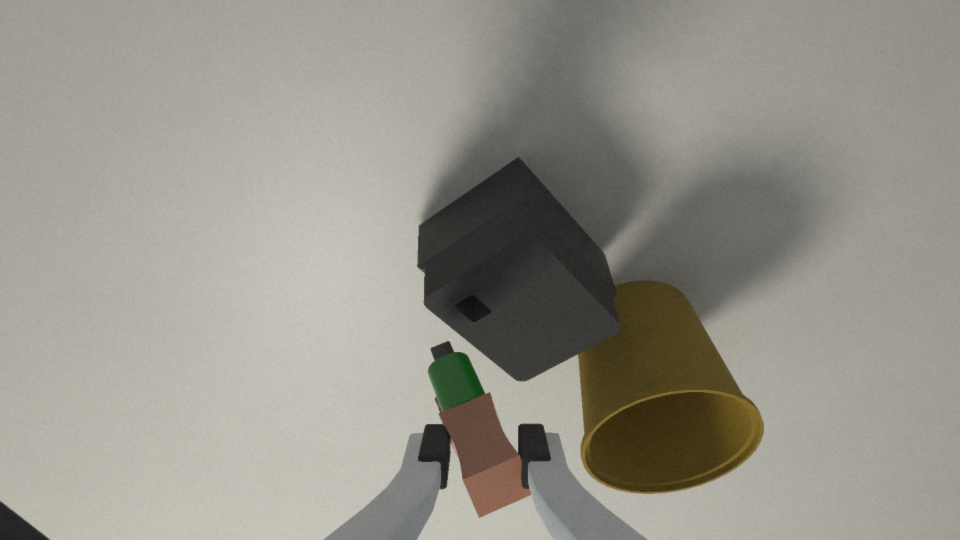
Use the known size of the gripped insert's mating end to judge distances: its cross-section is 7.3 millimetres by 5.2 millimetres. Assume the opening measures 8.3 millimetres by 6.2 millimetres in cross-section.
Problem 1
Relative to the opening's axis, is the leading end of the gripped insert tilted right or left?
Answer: left
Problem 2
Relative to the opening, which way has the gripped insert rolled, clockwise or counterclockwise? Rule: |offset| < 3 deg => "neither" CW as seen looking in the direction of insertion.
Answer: clockwise
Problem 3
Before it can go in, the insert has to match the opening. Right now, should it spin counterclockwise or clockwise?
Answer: counterclockwise
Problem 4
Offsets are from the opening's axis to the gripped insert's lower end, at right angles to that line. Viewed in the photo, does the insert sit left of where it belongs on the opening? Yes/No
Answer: Yes
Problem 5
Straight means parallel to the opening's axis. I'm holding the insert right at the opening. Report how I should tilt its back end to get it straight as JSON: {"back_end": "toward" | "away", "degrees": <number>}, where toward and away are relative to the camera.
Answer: {"back_end": "away", "degrees": 5.1}
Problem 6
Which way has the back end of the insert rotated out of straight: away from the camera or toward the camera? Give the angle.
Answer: Toward the camera, 5.1°
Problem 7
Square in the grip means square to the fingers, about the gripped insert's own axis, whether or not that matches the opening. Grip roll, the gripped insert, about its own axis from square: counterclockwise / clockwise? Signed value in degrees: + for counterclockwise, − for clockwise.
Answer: 12.7
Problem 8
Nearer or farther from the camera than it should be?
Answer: farther
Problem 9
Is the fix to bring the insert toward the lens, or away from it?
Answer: Toward the lens, 6.9 mm.
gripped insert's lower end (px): (443, 353)
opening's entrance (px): (473, 308)
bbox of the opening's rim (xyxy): [453, 294, 492, 323]
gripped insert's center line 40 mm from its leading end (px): (496, 482)
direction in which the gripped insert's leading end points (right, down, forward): [-0.32, -0.56, 0.76]
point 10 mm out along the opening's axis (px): (474, 338)
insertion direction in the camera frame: [-0.05, -0.66, 0.75]
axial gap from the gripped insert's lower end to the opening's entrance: 8.5 mm
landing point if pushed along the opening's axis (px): (442, 328)
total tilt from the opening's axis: 16.5 deg
